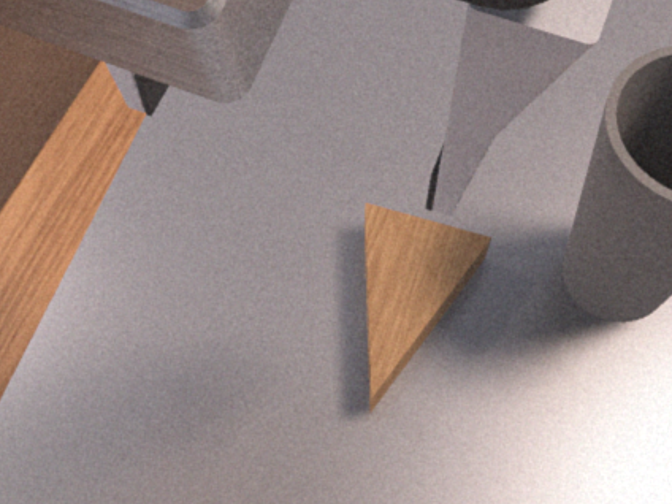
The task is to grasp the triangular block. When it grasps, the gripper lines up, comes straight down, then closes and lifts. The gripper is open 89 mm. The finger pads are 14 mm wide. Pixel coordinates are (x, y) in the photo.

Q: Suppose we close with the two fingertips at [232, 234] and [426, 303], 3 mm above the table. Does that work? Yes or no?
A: No
